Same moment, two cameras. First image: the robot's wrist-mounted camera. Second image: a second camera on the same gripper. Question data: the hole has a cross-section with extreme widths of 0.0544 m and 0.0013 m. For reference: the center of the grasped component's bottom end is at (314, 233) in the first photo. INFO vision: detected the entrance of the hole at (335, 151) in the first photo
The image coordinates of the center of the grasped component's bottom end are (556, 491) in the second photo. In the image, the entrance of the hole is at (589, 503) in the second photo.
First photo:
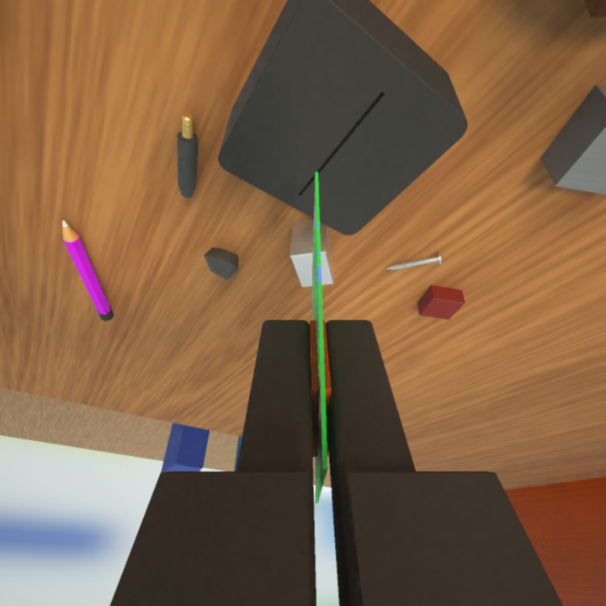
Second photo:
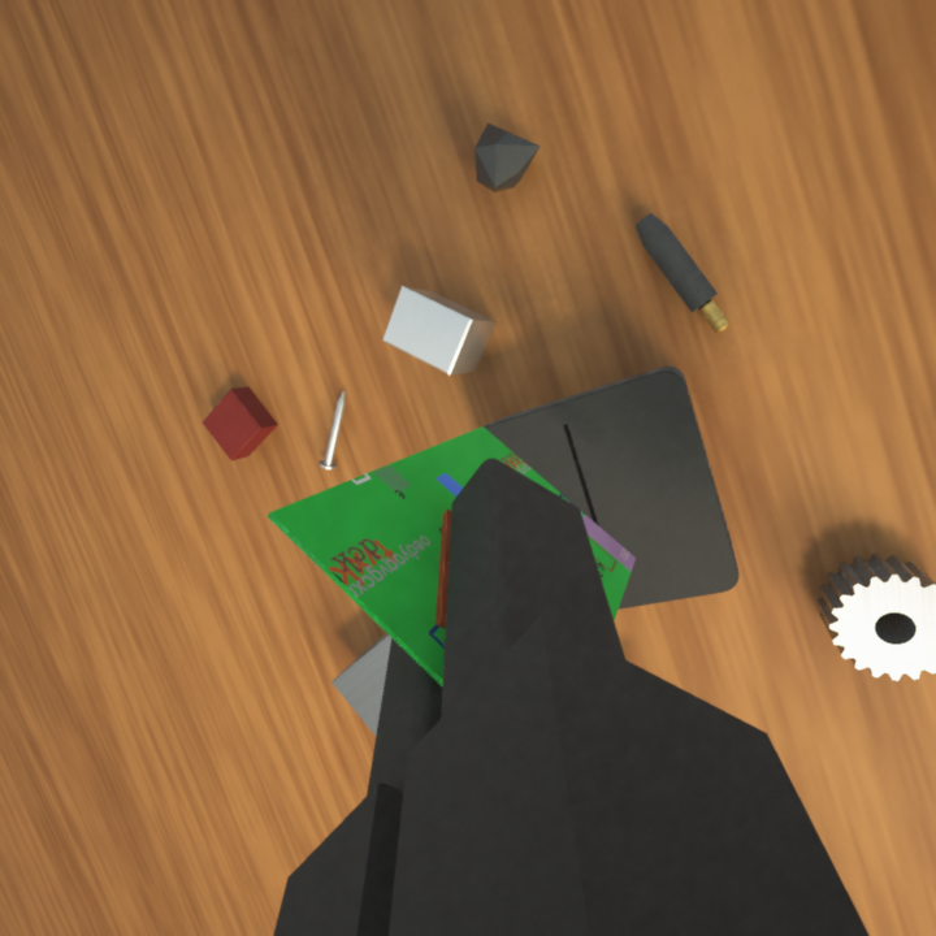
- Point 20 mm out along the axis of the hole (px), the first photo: (336, 182)
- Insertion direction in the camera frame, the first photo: [0.04, -0.82, 0.58]
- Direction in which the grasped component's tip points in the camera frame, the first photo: [0.00, -0.83, 0.55]
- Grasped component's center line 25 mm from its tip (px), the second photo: (530, 518)
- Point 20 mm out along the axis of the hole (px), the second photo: (579, 520)
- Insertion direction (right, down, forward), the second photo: [0.34, -0.21, 0.92]
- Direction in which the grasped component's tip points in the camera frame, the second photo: [0.38, -0.21, 0.90]
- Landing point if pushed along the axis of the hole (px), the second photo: (578, 465)
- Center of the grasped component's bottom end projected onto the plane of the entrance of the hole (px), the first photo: (316, 174)
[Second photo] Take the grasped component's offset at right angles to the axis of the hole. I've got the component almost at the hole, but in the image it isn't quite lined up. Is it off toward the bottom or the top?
top
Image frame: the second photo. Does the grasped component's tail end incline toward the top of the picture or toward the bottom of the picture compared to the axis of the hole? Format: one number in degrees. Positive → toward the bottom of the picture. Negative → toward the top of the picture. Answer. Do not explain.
+1
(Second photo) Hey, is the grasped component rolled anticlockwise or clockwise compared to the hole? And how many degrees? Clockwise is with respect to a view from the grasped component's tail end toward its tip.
Anticlockwise, 34°
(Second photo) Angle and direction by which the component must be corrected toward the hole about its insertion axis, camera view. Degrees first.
34° clockwise
